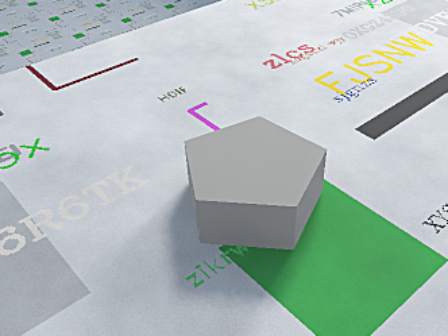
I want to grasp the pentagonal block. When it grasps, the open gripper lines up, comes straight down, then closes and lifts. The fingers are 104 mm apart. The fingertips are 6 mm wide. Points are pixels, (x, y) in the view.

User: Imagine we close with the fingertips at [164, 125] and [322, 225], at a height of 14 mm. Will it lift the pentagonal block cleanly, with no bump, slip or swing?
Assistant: Yes
